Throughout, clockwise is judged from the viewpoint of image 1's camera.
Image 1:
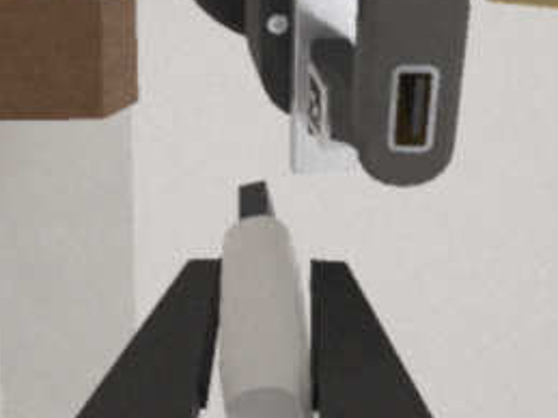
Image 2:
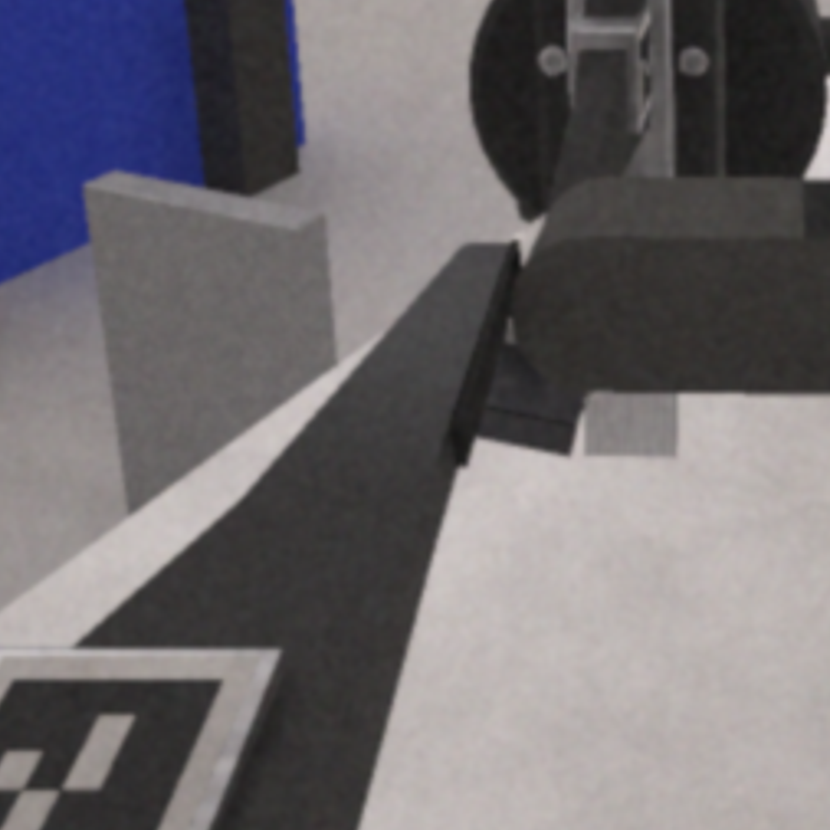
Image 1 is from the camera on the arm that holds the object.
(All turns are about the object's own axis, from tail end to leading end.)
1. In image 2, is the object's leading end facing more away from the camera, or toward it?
Toward
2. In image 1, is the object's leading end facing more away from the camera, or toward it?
Away
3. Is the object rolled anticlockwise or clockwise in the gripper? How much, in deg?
Anticlockwise, 13 deg
